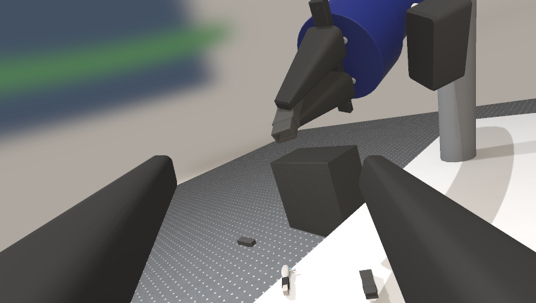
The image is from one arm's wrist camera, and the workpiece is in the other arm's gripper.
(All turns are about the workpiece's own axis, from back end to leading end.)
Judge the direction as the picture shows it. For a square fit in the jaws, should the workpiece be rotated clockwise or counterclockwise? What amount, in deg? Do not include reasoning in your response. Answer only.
Clockwise, 9.7°
